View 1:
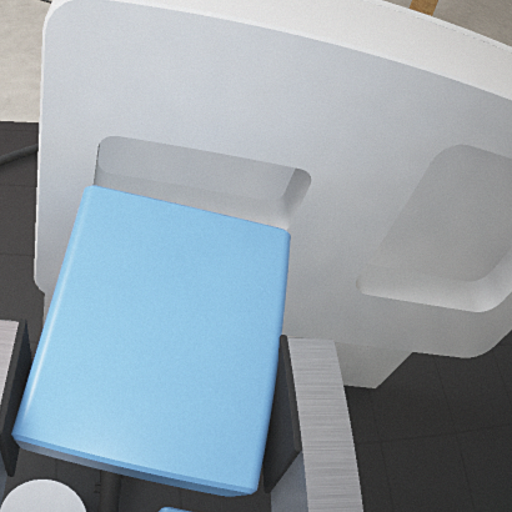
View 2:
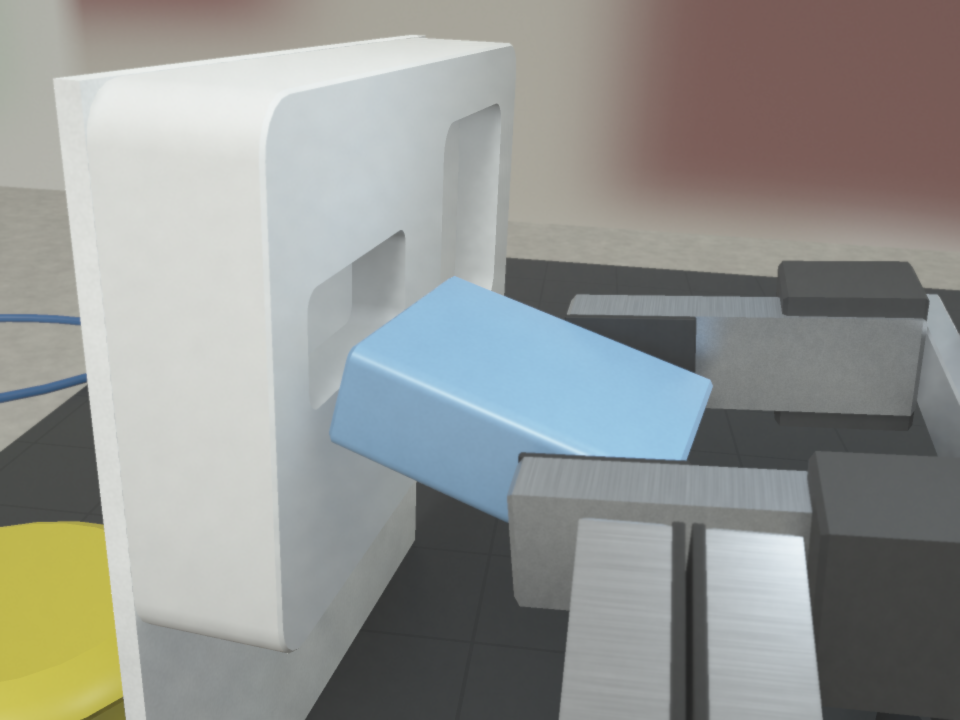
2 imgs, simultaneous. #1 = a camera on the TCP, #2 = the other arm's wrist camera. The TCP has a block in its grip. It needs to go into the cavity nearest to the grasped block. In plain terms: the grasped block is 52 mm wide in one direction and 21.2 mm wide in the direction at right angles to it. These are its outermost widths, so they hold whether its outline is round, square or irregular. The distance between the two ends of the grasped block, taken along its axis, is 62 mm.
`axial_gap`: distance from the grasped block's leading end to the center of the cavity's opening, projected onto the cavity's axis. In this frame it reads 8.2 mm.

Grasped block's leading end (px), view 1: (183, 226)
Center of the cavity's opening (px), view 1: (200, 187)
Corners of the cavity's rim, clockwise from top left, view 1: (99, 133), (316, 172), (284, 236), (90, 203)
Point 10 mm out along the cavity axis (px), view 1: (201, 215)
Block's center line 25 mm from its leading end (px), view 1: (166, 317)
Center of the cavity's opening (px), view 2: (362, 311)
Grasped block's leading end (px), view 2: (394, 350)
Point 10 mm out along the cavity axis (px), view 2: (408, 317)
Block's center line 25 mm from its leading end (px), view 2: (505, 397)
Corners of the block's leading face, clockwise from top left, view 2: (348, 349), (451, 276), (430, 350), (327, 438)
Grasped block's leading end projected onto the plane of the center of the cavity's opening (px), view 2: (357, 345)
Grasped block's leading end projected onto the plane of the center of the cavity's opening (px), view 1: (184, 203)
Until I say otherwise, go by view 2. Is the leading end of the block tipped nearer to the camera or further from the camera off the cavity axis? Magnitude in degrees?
0°
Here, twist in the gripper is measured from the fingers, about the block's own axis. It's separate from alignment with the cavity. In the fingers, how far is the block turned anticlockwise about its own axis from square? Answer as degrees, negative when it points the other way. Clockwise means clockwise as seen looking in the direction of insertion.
-4
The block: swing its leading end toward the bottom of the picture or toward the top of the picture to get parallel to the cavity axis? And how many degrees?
15° down
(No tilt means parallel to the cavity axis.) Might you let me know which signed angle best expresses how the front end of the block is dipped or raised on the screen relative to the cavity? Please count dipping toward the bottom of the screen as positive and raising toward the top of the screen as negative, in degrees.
-15°
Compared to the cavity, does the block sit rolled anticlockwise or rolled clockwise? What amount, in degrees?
1° anticlockwise
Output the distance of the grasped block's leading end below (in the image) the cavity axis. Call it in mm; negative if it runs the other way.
+7.1
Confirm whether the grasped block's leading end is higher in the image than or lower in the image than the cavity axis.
Lower
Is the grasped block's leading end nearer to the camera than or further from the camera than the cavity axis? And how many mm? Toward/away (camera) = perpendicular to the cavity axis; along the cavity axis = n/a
0.6 mm nearer
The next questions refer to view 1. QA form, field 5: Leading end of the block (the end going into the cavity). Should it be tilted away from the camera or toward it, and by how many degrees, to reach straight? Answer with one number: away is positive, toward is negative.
13°
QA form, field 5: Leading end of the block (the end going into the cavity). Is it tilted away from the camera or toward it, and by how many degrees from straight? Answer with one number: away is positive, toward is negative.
-13°
